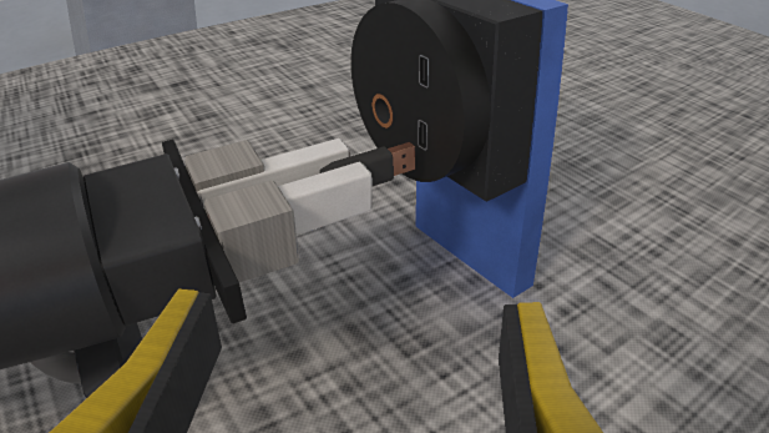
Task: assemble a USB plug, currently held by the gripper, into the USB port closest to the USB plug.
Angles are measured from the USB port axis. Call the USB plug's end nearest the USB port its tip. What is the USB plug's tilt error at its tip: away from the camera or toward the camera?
The tip is off by 7° toward the camera.
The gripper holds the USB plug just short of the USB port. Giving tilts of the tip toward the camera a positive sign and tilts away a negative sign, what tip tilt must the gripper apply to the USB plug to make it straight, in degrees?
-7°
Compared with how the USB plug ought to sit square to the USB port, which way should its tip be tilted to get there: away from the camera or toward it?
Away from the camera
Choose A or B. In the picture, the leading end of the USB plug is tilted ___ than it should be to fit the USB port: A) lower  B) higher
A
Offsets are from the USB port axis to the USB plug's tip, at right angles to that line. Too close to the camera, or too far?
Too far.
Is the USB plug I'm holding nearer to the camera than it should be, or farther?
It's farther than it should be.
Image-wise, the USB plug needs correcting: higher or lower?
Higher
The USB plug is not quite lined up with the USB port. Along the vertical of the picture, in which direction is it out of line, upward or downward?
Downward
